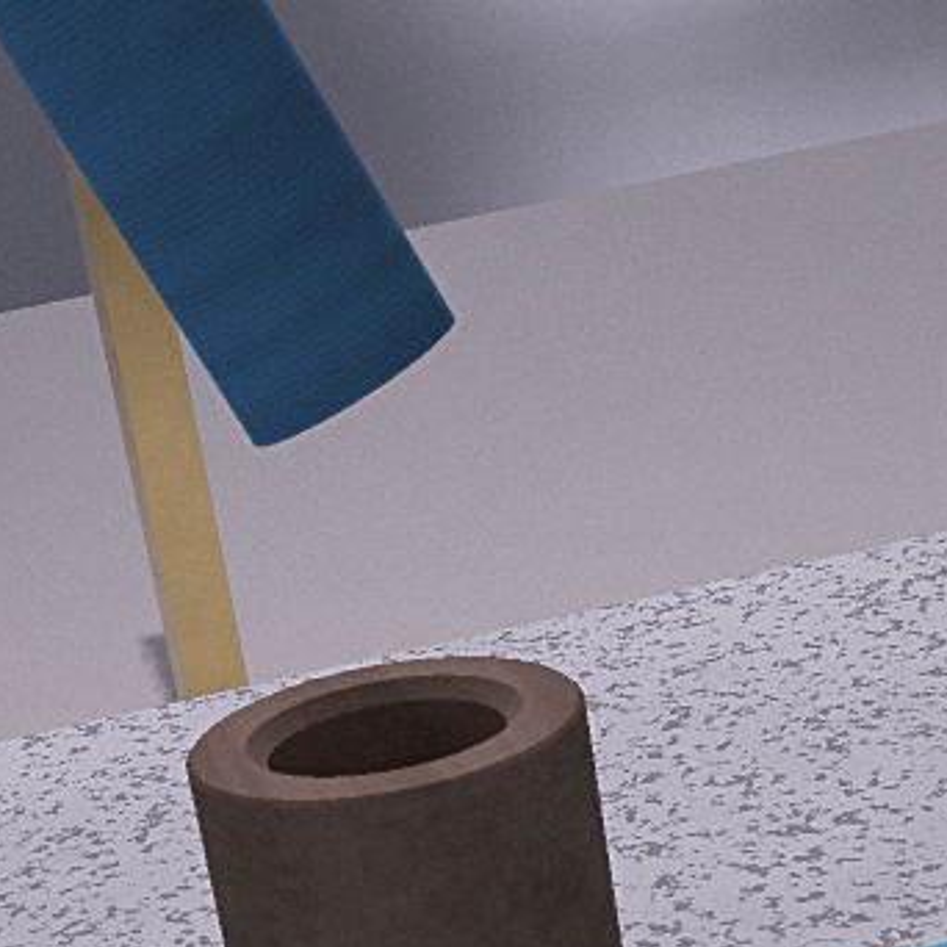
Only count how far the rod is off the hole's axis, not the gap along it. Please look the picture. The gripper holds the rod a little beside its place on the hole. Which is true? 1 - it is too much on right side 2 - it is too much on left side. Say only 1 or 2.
1

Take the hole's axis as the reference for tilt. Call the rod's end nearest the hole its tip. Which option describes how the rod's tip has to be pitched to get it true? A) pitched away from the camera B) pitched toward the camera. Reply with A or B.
A

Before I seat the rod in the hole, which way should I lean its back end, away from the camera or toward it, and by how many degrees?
Toward the camera, by 2.6 degrees.

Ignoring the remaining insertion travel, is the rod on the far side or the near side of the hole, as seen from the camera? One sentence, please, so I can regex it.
It is on the near side.

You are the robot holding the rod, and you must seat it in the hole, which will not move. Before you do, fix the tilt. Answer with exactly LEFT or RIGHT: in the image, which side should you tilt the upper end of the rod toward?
RIGHT
